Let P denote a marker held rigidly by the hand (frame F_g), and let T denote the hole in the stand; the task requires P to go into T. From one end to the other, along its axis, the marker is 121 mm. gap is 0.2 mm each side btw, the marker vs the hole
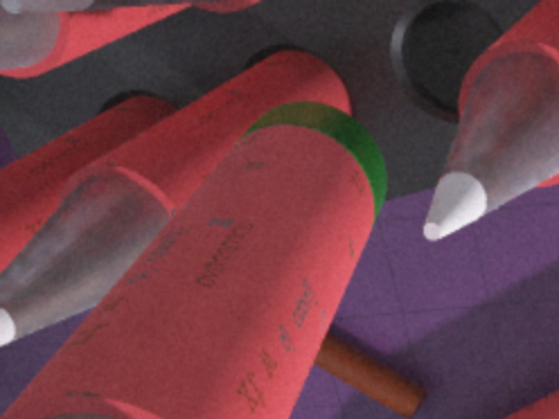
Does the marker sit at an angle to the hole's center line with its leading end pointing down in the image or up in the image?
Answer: Down
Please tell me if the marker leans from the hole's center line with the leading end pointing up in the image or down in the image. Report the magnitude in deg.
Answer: Down, 2 deg
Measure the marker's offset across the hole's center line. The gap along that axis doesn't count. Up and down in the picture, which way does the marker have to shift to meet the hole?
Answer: Down
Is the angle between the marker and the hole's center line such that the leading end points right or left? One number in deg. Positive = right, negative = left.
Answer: -11
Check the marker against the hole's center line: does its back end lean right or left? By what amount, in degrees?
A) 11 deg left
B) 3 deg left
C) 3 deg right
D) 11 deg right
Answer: D
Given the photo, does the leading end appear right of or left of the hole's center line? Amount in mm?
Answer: Right, 1.5 mm
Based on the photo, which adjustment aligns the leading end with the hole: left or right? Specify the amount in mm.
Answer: Left, 1.5 mm
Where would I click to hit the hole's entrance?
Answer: (452, 60)
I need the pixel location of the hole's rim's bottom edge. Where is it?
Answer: (458, 115)
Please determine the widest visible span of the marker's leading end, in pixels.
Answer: 135 px
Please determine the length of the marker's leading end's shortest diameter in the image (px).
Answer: 117 px
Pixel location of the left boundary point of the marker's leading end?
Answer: (251, 172)
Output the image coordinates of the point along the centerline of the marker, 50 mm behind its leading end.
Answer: (216, 330)
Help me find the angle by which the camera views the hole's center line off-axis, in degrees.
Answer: 22 deg
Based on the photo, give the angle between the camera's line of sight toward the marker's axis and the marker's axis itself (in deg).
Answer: 20 deg
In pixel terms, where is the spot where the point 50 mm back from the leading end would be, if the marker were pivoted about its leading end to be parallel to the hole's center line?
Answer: (111, 343)
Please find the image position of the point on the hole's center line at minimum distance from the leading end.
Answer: (306, 184)
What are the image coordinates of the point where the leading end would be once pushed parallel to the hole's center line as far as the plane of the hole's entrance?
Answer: (459, 49)
